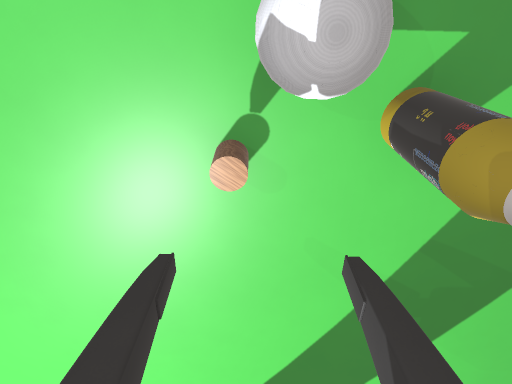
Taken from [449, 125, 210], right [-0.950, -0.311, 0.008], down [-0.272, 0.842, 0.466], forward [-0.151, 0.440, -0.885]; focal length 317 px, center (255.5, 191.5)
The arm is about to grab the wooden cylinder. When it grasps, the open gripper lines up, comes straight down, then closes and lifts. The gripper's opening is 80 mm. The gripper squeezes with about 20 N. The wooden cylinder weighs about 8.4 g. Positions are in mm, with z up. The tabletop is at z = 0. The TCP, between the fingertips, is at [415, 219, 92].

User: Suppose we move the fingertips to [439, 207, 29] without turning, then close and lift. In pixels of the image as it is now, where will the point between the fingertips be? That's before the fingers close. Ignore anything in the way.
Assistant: [228, 172]

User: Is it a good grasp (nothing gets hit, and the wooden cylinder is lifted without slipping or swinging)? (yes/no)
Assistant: yes
